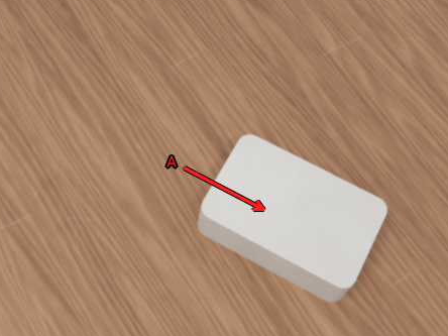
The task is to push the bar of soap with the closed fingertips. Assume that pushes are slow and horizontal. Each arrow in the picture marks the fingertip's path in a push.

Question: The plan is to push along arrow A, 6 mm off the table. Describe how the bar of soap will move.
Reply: It slides along with almost no turn.

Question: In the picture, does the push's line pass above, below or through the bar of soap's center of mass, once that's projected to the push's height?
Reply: Through it

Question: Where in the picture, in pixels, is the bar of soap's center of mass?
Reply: (289, 216)
